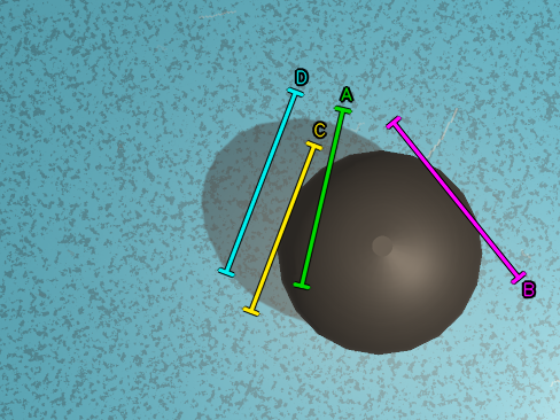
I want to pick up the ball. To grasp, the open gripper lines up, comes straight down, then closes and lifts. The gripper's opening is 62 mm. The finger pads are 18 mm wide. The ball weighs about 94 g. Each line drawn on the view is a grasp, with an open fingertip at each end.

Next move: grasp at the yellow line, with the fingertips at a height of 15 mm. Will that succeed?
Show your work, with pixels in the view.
Open fingertips: [251, 311] and [314, 145]
Way in: clear.
The fingers overlap it by 39 mm from their tips.
They only catch its edge, so the first finger pushes it aside.
Answer: No.
